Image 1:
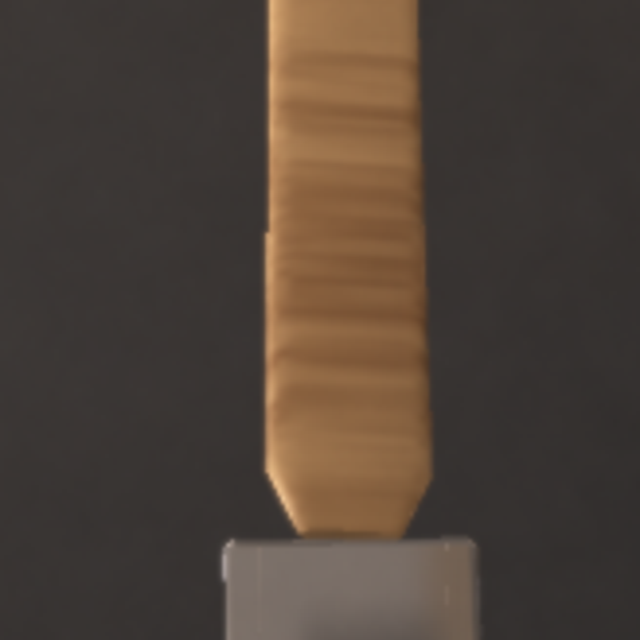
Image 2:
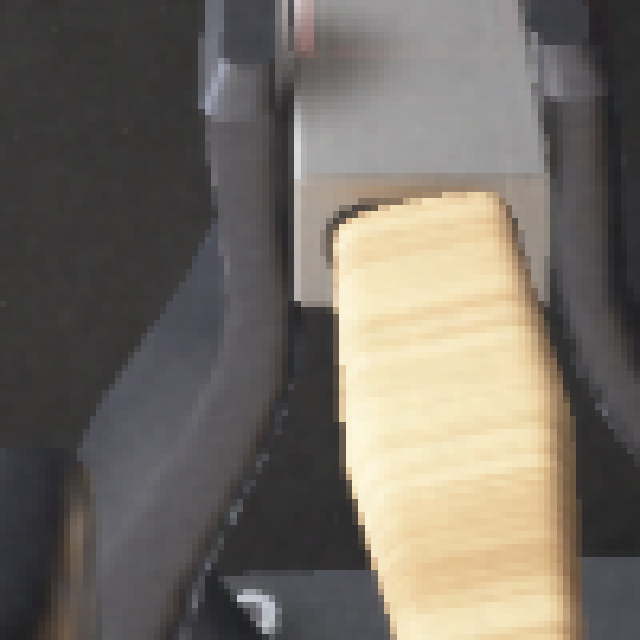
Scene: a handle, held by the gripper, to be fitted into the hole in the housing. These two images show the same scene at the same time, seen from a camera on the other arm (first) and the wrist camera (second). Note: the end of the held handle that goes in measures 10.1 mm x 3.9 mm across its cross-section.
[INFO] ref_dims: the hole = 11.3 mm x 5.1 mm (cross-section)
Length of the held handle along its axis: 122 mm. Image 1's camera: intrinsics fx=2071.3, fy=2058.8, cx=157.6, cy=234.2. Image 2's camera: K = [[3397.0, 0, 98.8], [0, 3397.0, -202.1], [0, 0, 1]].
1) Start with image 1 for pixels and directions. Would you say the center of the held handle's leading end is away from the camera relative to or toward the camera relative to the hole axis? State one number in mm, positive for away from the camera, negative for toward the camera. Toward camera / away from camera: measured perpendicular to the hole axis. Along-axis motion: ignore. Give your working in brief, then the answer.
Image 1: leading end at (350, 536), hole at (351, 545)
Image 2: leading end at (422, 221), hole at (423, 243)
Let g be the gap along the axis, d the offset away from image 1's camera, and s the offset to the right in image 1
s ≈ -0.1 mm
In image 1 it looks 0.5 mm out along the axis: 1.0 g - 0.09 d = 0.5
In image 2 it looks -1.3 mm out along the axis: 0.43 g - 0.9 d + 0.05 s = -1.3
Solving: g = 0.7 mm, d = 1.8 mm
Final answer: 1.8
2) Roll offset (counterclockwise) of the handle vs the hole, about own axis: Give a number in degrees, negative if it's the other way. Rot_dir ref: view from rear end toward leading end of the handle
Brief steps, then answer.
Across its leading end, its midline runs from (301, 534) to (399, 539)
Matched to the hole, that would run from (300, 537) to (400, 536)
So it's rolled about 11° counterclockwise
Final answer: 11
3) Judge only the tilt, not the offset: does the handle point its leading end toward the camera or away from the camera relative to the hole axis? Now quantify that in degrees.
12° toward
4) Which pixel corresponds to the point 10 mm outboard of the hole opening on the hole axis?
(347, 378)
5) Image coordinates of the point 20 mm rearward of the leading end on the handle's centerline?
(346, 236)
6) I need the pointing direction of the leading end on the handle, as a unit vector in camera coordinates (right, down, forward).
[-0.03, 0.90, -0.43]
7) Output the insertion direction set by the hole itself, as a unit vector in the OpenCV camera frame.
[0.00, 0.97, -0.24]
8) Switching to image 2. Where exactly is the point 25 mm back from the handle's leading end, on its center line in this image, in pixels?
(442, 343)
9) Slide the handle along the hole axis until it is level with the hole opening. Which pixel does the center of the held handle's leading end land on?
(421, 216)
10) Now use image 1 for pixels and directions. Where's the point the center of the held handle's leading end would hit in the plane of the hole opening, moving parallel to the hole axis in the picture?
(350, 547)
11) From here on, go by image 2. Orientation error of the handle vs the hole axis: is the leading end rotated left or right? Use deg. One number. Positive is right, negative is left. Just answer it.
-1
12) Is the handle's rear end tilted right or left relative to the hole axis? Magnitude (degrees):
1° right
